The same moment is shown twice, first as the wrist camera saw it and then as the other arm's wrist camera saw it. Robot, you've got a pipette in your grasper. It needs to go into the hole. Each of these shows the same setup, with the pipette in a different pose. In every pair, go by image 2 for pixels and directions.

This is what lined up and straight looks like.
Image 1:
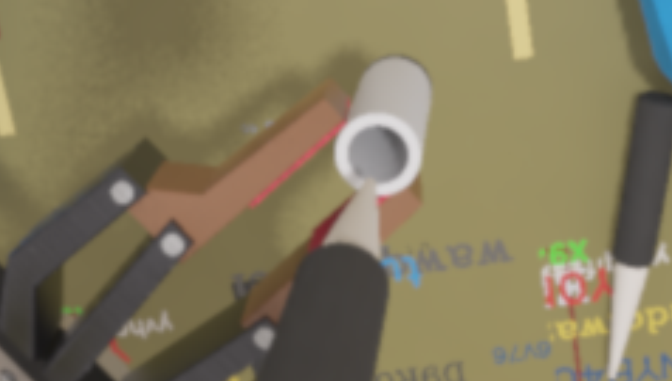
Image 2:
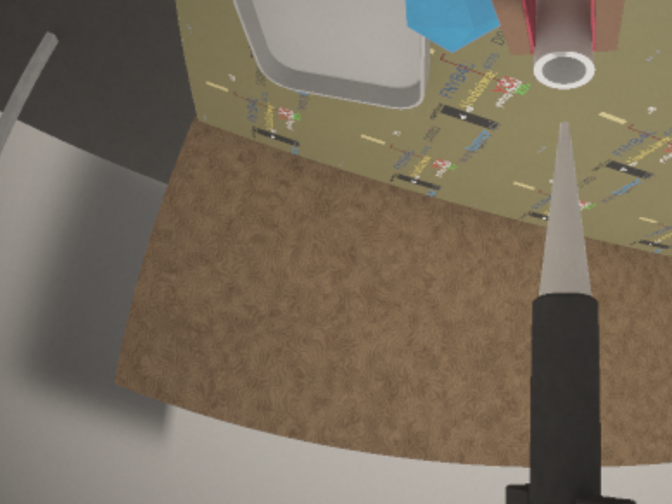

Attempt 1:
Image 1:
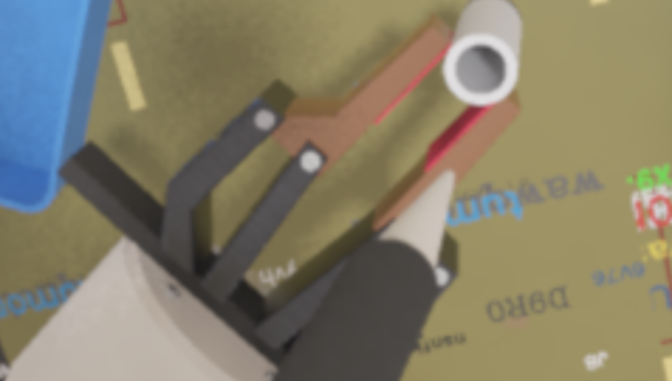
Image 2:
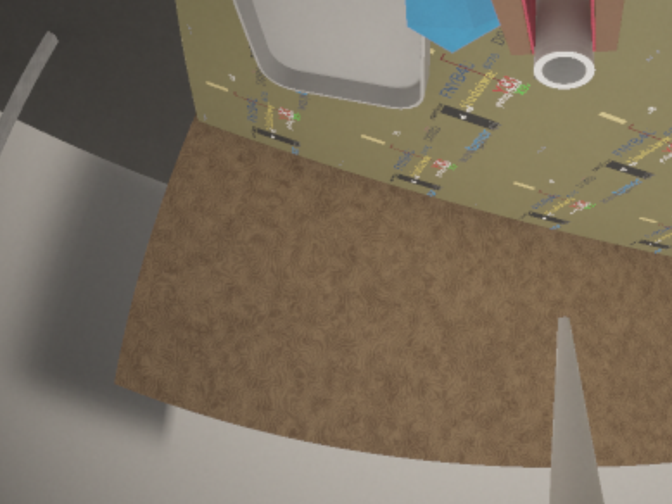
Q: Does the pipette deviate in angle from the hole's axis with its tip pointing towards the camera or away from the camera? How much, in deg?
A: Away, 5 degrees

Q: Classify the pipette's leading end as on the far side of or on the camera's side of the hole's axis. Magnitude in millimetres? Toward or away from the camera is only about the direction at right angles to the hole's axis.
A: Camera's side, 3.5 mm

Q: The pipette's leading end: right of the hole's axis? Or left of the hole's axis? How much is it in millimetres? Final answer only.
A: Left, 0.3 mm

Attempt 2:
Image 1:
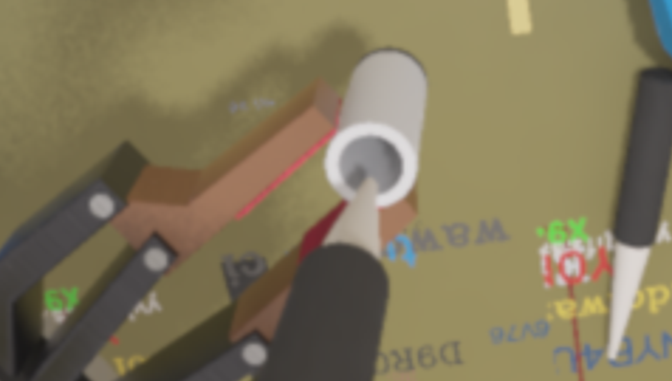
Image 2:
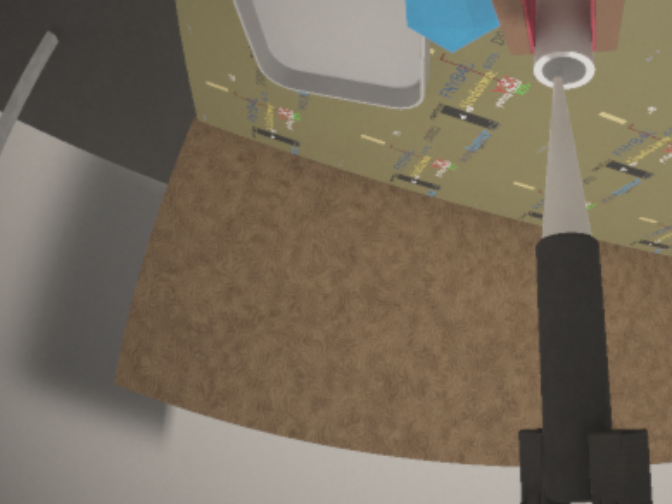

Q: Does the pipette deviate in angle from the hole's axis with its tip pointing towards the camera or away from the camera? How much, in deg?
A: Towards, 2 degrees

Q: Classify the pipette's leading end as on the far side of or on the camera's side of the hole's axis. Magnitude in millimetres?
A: Camera's side, 1.2 mm

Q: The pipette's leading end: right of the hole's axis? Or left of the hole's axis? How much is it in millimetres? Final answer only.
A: Left, 1.7 mm

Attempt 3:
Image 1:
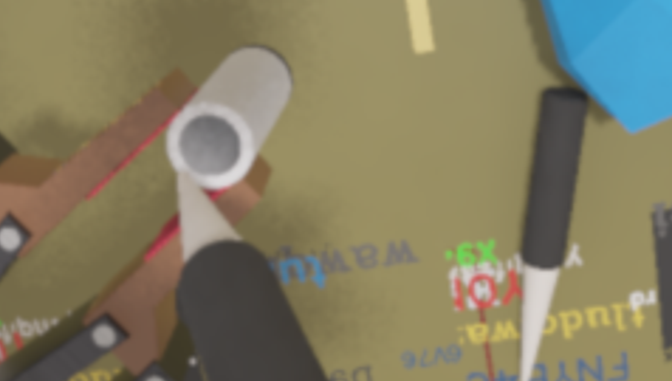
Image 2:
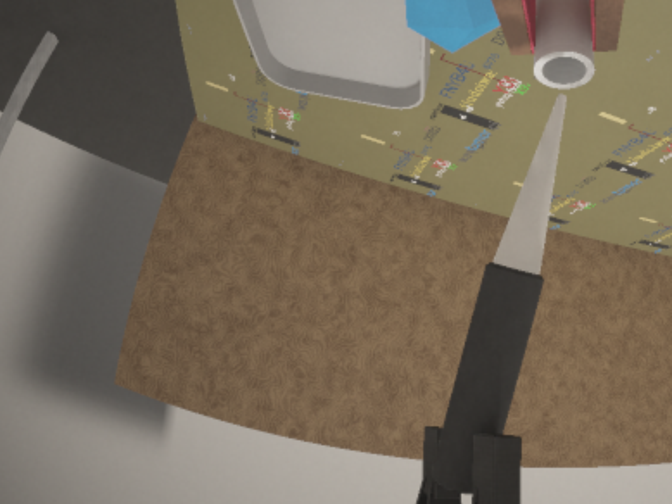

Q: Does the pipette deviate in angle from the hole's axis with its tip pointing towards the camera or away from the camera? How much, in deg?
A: Towards, 16 degrees

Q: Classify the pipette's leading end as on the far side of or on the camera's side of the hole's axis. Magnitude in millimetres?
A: Camera's side, 3.8 mm

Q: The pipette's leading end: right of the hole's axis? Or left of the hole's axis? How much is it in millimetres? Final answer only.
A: Left, 0.5 mm

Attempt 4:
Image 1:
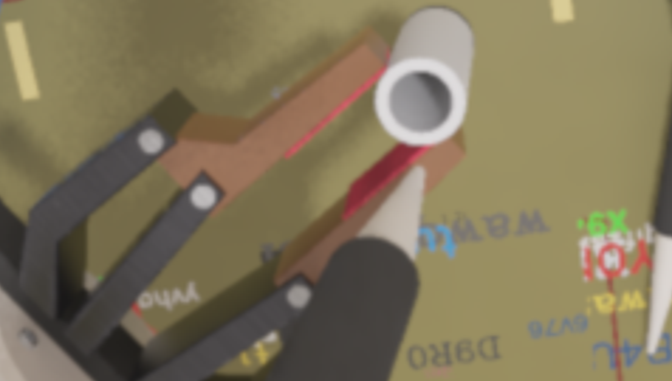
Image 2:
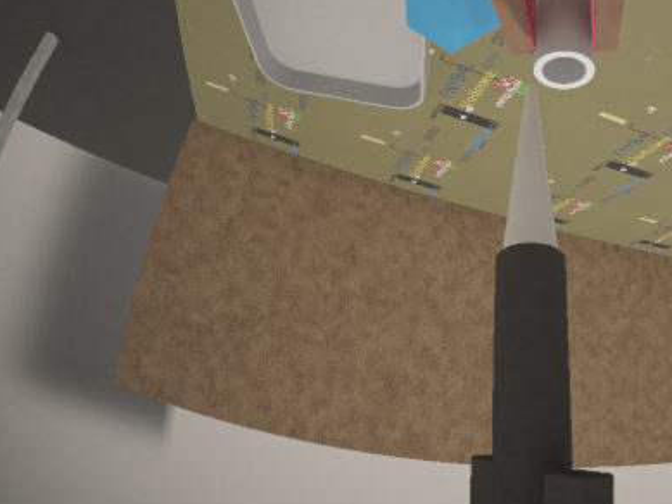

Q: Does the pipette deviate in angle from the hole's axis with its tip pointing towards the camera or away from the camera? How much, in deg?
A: Away, 4 degrees

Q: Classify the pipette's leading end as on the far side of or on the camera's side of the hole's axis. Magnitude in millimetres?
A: Camera's side, 6.0 mm

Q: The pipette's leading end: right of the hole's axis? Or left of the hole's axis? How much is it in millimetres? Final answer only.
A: Left, 8.8 mm
